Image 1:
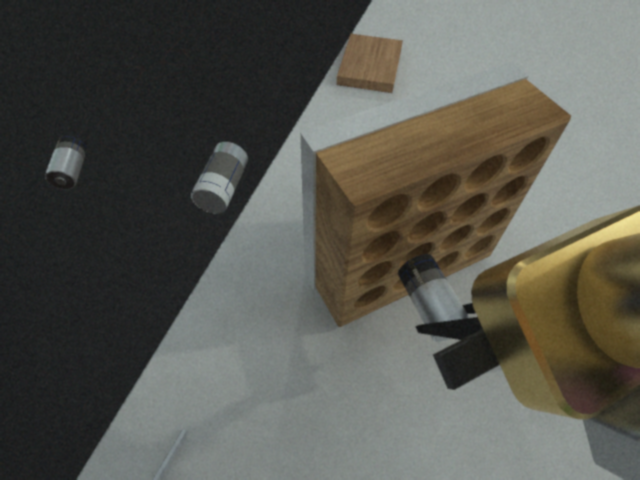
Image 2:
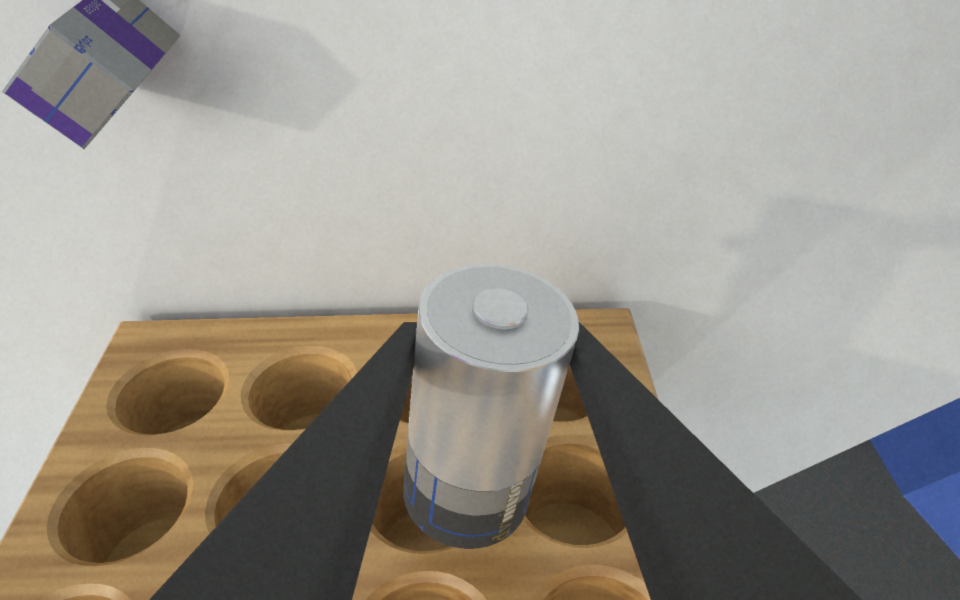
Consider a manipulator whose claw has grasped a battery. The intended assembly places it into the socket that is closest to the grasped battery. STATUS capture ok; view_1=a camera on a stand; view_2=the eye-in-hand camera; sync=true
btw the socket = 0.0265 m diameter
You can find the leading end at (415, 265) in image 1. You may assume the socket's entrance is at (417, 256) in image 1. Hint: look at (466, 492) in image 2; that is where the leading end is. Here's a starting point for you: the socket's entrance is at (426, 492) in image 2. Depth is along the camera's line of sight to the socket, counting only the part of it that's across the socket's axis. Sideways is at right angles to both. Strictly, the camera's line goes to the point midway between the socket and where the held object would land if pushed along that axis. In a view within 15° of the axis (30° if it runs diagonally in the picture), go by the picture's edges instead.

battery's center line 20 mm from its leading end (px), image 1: (429, 290)
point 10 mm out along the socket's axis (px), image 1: (425, 267)
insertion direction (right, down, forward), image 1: [-0.45, -0.73, 0.51]
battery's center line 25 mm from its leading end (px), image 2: (480, 413)
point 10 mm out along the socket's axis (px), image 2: (424, 464)
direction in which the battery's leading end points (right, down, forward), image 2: [-0.12, 0.76, 0.64]
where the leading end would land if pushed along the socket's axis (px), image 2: (466, 514)
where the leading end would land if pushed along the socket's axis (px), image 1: (408, 256)
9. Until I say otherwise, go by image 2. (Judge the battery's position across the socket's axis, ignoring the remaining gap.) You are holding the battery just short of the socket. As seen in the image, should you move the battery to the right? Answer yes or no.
No
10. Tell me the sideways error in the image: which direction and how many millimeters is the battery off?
Right, 8.3 mm
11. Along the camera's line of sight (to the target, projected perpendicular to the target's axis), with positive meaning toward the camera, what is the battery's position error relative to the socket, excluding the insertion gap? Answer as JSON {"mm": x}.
{"mm": 6.4}
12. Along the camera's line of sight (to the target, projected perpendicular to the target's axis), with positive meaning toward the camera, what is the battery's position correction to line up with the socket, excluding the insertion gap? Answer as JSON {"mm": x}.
{"mm": -6.4}
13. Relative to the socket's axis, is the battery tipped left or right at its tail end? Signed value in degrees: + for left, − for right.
-7
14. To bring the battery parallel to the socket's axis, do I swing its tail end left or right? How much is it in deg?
7 degrees left
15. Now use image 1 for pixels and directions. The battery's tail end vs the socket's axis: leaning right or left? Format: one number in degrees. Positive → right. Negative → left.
-6
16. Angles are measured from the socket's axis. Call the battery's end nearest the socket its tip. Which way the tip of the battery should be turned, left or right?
It should be turned to the left.
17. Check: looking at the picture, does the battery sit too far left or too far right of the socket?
Too far left
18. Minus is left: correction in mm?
4.9 mm
